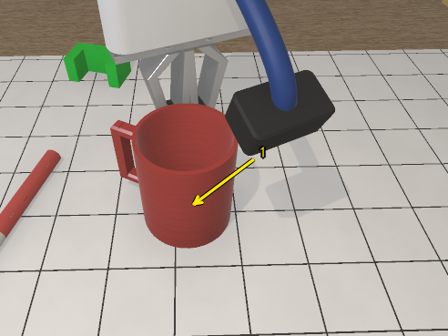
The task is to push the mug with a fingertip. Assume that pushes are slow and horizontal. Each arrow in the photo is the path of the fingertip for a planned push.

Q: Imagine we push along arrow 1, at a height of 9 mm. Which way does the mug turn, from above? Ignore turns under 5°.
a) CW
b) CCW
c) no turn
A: a
